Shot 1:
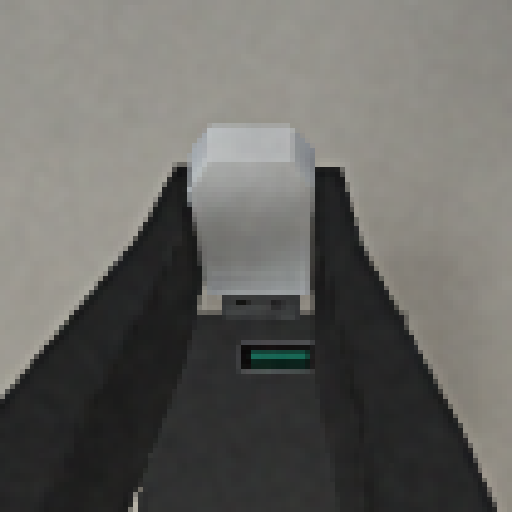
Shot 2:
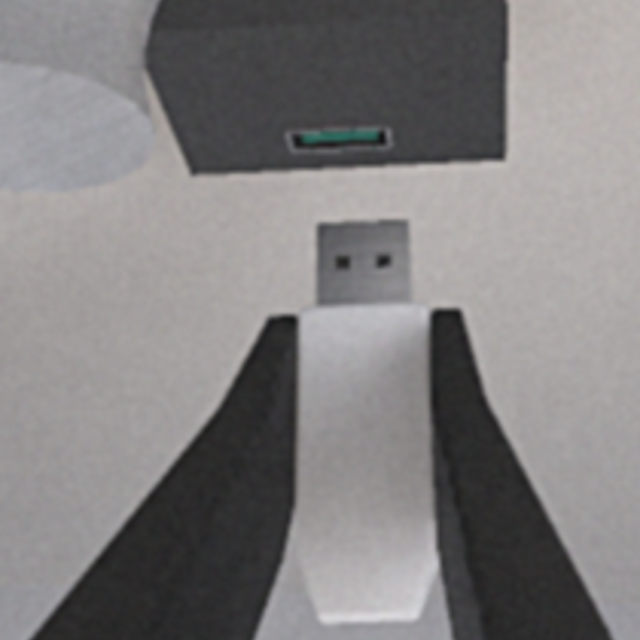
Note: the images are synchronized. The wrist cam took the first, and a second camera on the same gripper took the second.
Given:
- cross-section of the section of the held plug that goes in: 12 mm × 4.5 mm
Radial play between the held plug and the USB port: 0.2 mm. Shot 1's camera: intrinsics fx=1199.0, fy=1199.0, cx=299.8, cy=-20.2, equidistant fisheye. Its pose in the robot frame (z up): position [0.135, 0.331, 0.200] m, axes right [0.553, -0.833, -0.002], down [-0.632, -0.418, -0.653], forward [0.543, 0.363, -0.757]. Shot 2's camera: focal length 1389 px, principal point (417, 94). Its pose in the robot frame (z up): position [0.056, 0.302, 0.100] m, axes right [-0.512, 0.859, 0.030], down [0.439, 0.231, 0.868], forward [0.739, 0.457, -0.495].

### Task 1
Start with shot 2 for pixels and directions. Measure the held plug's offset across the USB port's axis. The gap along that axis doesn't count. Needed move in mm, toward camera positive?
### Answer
4.4 mm
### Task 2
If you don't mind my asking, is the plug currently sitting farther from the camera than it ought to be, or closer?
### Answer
farther
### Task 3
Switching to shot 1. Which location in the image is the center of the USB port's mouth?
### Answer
(279, 358)
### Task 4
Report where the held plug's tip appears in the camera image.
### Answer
(261, 306)
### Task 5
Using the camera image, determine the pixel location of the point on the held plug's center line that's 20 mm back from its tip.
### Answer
(257, 247)
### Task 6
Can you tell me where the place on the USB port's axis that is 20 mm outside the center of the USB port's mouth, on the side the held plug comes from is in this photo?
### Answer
(277, 307)
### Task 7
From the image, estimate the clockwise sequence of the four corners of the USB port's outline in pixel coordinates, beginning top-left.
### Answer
(241, 344), (317, 344), (317, 372), (240, 372)
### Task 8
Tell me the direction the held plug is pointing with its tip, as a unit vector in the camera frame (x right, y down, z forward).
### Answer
[0.00, 0.65, 0.76]
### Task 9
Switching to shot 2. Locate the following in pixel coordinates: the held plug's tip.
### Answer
(364, 227)
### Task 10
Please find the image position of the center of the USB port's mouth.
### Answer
(339, 139)
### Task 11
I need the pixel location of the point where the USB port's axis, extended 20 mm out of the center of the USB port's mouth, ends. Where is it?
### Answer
(339, 284)
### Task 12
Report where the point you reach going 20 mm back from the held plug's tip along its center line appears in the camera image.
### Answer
(365, 378)
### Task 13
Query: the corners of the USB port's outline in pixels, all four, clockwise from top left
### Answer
(289, 132), (386, 128), (388, 146), (293, 150)
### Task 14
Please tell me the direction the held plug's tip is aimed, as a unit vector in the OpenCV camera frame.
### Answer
[-0.03, -0.87, 0.50]
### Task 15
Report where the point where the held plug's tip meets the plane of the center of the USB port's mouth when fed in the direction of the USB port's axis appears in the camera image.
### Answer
(363, 154)
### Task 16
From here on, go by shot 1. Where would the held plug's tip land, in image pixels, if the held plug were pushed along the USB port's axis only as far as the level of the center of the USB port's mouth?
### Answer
(263, 332)
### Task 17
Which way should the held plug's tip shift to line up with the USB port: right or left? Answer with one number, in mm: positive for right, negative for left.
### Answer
2.4
